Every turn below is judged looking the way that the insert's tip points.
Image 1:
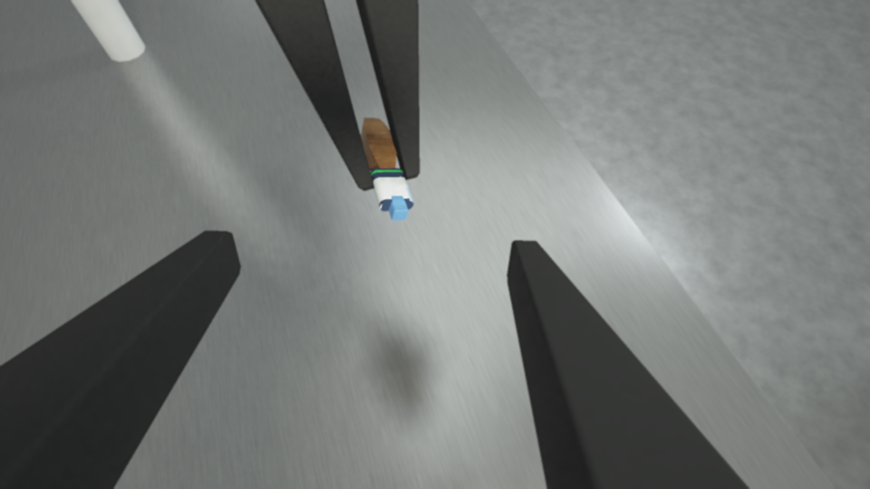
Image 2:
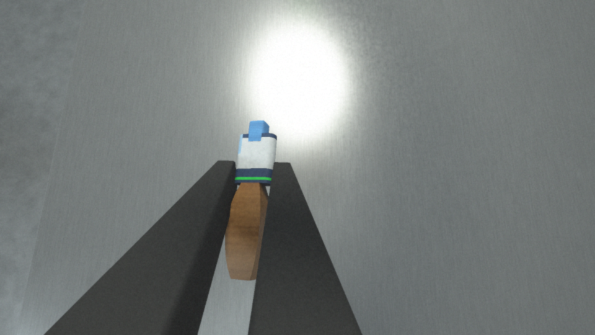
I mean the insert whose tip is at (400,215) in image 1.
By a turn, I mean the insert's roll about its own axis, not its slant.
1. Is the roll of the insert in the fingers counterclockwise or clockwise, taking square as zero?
counterclockwise

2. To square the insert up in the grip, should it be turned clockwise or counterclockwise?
clockwise
